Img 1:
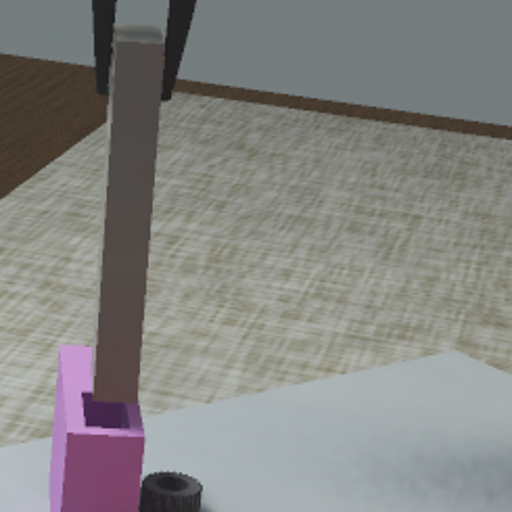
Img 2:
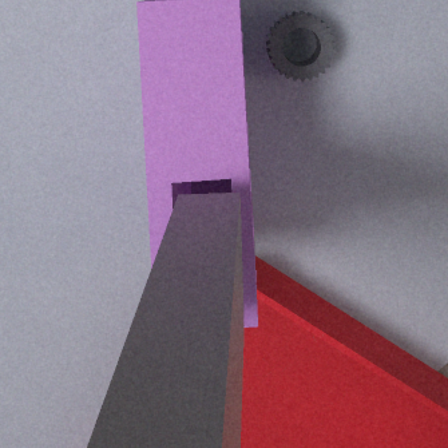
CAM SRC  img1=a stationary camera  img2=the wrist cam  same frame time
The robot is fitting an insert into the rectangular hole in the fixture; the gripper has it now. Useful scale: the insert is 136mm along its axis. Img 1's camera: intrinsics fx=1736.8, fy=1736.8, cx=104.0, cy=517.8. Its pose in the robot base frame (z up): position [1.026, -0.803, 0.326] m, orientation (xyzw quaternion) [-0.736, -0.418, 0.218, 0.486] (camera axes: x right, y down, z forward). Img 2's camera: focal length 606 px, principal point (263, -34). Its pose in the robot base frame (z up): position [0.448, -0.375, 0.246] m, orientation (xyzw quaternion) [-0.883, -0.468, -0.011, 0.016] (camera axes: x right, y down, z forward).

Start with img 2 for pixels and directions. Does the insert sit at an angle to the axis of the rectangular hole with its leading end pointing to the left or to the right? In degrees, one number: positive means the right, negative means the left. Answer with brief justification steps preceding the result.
Leading end at (211, 260)
50 mm back along its center line: (192, 379)
If it were straight, that would be at (197, 380)
The difference has a component of 5.6 px to the left
At about 5.18 px/mm, that's 5.6 / 5.18 = 1.1 mm
Its tail end leans asin(1.1 / 50) = 1° that way, so its leading end points to the right
Answer: 1

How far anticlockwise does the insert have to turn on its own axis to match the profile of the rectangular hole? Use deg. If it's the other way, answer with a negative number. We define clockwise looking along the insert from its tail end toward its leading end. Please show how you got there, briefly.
Across its leading end, its midline runs from (180, 261) to (242, 258)
Matched to the rectangular hole, that would run from (180, 262) to (242, 258)
So it's rolled about 2° clockwise
Answer: 2

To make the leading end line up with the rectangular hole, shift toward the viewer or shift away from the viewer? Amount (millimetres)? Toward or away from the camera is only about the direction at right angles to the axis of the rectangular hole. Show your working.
Img 2: leading end at (211, 260), rectangular hole at (204, 243)
Img 1: leading end at (113, 385), rectangular hole at (105, 410)
Let g be the gap along the axis, d the offset away from img 2's camera, and s the offset to the right in img 2
s ≈ 2.4 mm
In img 2 it looks 3.8 mm out along the axis: 0.4 g + 0.92 d - 0.01 s = 3.8
In img 1 it looks 10.1 mm out along the axis: 0.93 g - 0.37 d - 0.04 s = 10.1
Solving: g = 10.8 mm, d = -0.5 mm
Answer: away, 0.5 mm
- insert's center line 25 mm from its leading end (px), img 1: (117, 325)
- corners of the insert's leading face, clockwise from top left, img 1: (91, 367), (133, 370), (137, 403), (92, 401)
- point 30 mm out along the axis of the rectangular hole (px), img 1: (111, 338)
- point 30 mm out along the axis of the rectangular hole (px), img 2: (197, 297)
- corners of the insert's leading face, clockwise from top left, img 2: (178, 194), (240, 192), (244, 325), (182, 328)
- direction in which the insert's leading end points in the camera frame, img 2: [-0.01, 0.02, 1.00]
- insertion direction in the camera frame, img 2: [-0.03, 0.02, 1.00]
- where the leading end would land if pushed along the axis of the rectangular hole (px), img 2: (213, 243)
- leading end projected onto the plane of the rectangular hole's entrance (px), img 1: (111, 410)
